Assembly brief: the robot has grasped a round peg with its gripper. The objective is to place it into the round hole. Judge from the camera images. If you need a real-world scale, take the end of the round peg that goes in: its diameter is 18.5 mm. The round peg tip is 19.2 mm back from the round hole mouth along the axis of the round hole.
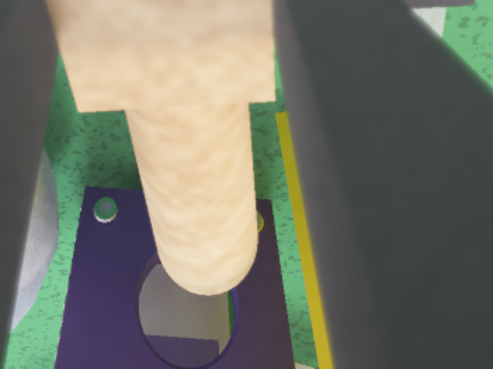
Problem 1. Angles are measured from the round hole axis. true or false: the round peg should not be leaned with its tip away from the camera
true

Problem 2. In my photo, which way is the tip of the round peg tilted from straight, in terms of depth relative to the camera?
Away from the camera

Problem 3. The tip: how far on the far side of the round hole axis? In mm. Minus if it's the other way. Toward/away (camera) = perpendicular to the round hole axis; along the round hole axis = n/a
+1.6

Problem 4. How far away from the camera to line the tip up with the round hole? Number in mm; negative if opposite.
-1.6

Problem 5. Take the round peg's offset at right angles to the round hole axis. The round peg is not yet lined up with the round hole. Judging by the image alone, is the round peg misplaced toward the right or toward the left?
Toward the right

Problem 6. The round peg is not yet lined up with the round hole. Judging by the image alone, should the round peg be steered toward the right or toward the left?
Toward the left

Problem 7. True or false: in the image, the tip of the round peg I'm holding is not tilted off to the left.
True

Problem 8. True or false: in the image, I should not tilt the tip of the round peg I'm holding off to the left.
False

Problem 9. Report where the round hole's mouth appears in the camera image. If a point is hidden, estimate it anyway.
(187, 301)

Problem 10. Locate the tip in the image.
(207, 238)

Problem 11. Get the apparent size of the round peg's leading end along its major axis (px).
90

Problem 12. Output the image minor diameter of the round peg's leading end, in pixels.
78

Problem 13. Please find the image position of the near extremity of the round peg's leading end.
(201, 285)

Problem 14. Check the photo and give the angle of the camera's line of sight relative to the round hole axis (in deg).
24

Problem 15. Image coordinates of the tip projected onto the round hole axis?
(195, 244)

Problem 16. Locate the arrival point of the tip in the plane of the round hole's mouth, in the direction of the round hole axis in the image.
(198, 295)
